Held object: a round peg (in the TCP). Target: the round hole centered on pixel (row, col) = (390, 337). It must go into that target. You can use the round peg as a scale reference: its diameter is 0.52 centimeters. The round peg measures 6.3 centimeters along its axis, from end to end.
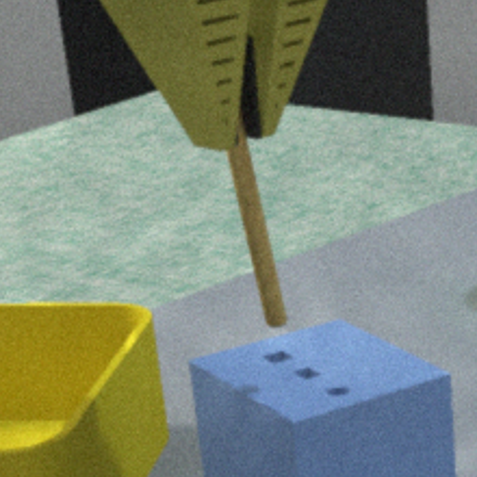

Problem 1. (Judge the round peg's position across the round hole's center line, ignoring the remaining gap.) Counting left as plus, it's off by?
12.7 mm

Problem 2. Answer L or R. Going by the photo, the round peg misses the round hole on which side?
L

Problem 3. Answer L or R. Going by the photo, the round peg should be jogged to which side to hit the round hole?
R

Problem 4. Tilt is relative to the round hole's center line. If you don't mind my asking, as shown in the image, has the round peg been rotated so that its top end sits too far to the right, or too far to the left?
Its top end sits 6° too far to the left.

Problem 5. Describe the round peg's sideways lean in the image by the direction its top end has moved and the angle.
Left, 6°

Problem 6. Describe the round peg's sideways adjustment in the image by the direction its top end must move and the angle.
Right, 6°

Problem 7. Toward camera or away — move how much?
4.6 mm toward the camera.

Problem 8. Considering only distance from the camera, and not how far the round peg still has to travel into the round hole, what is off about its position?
It is too far from the camera

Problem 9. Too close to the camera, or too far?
Too far.
